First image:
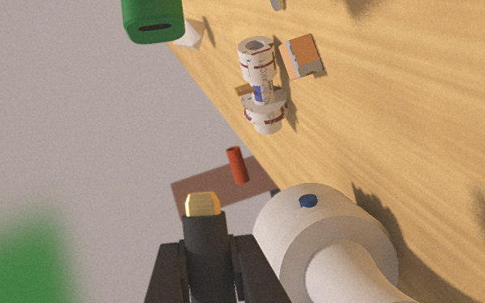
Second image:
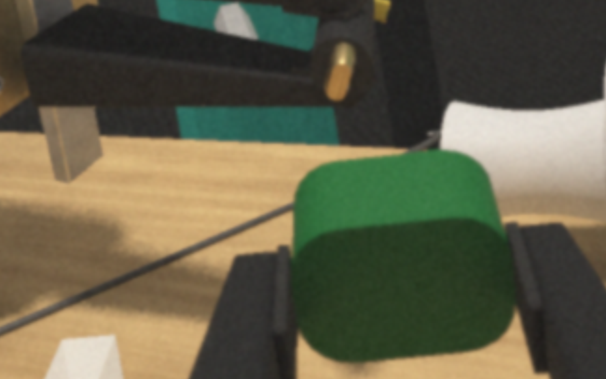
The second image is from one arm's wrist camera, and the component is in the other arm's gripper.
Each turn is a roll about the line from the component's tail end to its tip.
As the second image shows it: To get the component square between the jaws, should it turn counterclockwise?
Yes
